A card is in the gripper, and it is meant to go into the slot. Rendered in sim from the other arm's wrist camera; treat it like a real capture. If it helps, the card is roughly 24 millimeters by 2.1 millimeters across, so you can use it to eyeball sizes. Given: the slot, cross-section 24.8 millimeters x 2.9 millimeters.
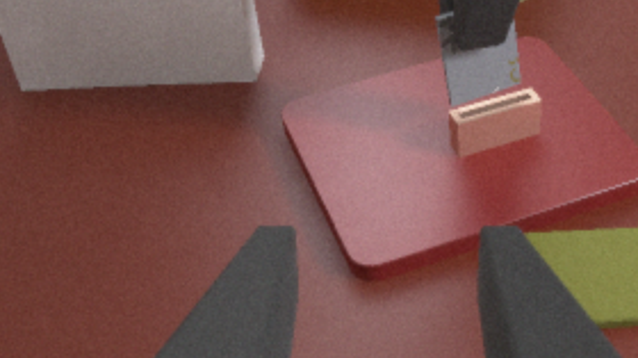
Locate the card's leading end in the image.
(485, 93)
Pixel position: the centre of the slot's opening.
(495, 105)
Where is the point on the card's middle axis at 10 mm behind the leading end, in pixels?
(482, 67)
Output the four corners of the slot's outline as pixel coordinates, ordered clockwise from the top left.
(457, 113), (528, 93), (532, 98), (461, 118)
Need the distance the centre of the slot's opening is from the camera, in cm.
29.9 cm
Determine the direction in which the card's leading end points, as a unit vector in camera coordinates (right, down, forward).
[0.17, 0.72, 0.68]
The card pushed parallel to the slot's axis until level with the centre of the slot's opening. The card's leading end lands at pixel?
(485, 101)
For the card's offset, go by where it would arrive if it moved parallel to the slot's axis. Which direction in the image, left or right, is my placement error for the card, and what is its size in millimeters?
Left, 3.2 mm
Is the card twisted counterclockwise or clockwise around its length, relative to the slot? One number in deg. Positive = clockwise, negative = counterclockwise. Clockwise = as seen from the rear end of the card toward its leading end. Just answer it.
0.6
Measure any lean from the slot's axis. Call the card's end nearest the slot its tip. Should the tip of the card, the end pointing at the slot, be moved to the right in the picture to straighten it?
No
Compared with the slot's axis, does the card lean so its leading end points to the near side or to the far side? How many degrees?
2.8° to the near side
